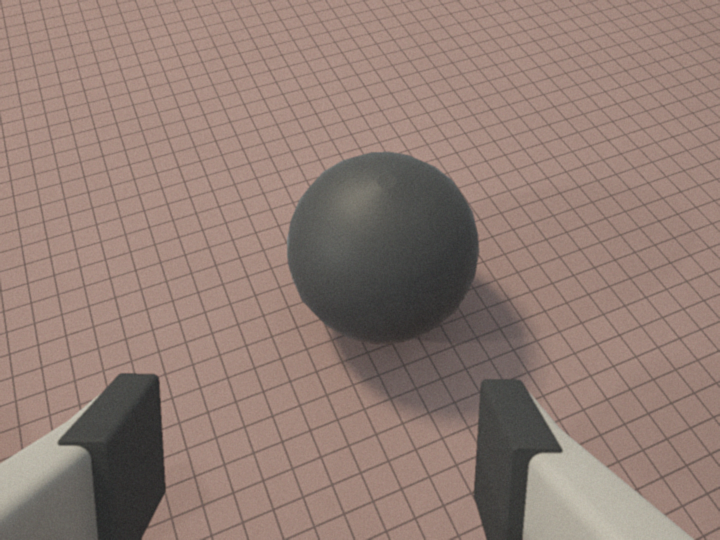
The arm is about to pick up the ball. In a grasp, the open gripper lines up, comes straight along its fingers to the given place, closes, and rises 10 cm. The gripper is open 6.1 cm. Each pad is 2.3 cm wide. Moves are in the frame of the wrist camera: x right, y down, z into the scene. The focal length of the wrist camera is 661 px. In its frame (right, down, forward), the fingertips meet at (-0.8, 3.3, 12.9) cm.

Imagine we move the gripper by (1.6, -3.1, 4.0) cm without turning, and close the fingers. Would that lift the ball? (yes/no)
no

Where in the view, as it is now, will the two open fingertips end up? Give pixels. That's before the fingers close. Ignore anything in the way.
(271, 274) and (510, 277)

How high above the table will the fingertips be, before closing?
5.2 cm
